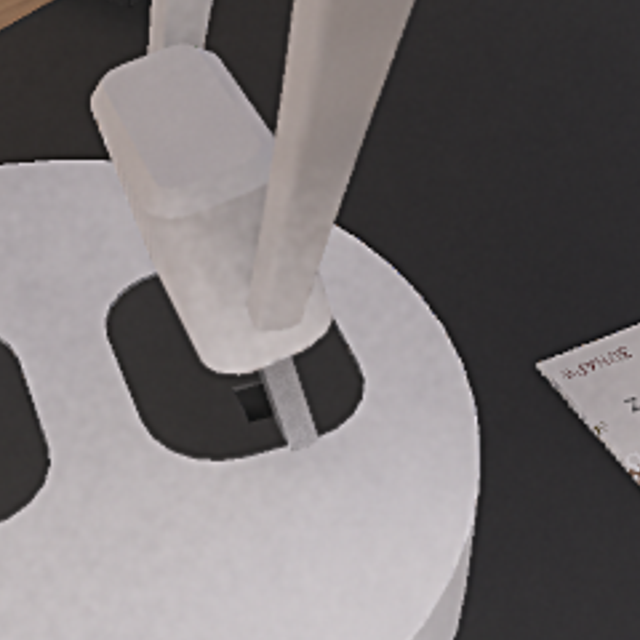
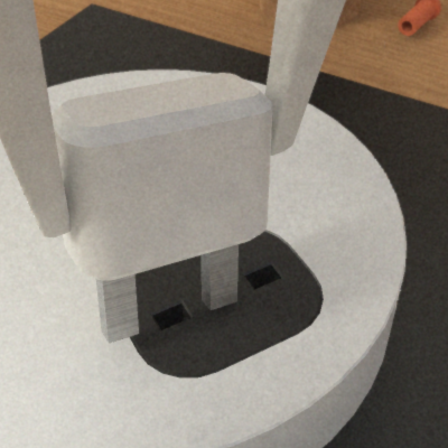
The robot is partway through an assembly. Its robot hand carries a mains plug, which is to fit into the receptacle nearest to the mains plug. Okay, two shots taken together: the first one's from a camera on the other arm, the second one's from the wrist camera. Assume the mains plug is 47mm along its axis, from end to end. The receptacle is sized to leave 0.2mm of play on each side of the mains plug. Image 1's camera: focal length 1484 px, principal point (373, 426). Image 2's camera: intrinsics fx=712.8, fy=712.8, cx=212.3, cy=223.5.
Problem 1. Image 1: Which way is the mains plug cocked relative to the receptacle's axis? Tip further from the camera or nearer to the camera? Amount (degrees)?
Nearer, 4°

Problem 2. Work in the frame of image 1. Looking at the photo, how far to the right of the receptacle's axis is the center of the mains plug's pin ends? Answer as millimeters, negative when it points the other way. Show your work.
Tip at (274, 389), receptacle at (232, 350)
Gap along the axis ≈ 2.4 mm
Pushed straight in, it lands at (274, 401)
Its miss has a component of 39.6 px to the right
Scale that way ≈ 6.81 px/mm
Offset = 39.6 / 6.81 = 5.8 mm
So: 5.8

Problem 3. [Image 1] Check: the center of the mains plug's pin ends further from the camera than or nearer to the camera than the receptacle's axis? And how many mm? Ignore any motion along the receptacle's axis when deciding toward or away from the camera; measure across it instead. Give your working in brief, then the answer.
Image 1: tip at (274, 389), receptacle at (232, 350)
Image 2: tip at (171, 318), receptacle at (218, 295)
Let g be the gap along the axis, d the offset away from image 1's camera, and s the offset to the right in image 1
s ≈ 5.8 mm
In image 1 it looks -5.9 mm out along the axis: 0.72 g + 0.7 d - 0.01 s = -5.9
In image 2 it looks -9.7 mm across the axis (right is positive): 0.99 d + 0.15 s = -9.7
Solving: g = 2.3 mm, d = -10.7 mm
So: Nearer, 10.7 mm

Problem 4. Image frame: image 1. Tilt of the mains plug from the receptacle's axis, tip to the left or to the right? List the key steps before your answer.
Tip at (274, 389)
30 mm back along its center line: (216, 223)
If it were straight, that would be at (270, 227)
The difference has a component of 54.1 px to the left
At about 7.75 px/mm, that's 54.1 / 7.75 = 7.0 mm
Its back end leans asin(7.0 / 30) = 13° that way, so its tip points to the right
So: Right
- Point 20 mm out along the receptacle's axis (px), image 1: (227, 248)
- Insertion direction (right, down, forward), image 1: [-0.03, 0.68, 0.73]
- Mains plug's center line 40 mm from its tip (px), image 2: (164, 136)
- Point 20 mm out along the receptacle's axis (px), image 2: (215, 229)
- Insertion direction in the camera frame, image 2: [0.03, 0.70, 0.71]
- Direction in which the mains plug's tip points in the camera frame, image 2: [0.00, 0.85, 0.52]
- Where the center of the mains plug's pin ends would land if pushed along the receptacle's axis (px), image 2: (172, 325)
